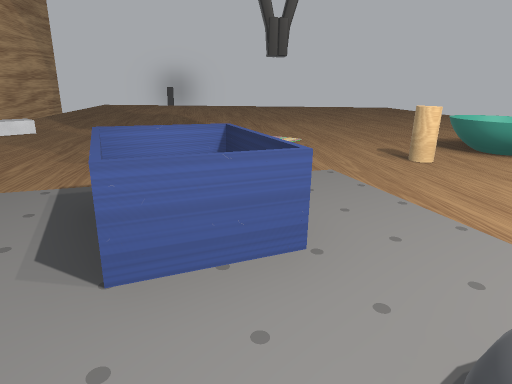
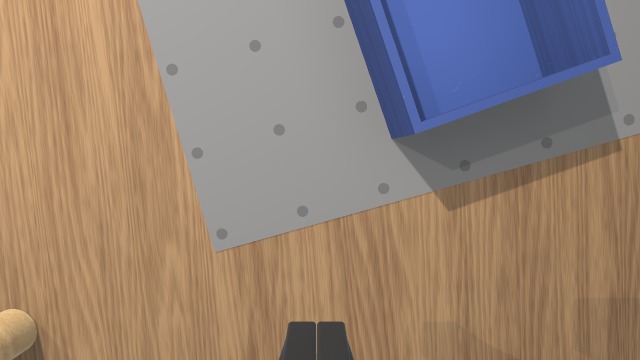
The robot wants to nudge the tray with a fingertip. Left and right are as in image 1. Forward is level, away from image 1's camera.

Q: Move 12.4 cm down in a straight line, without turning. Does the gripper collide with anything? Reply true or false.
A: true
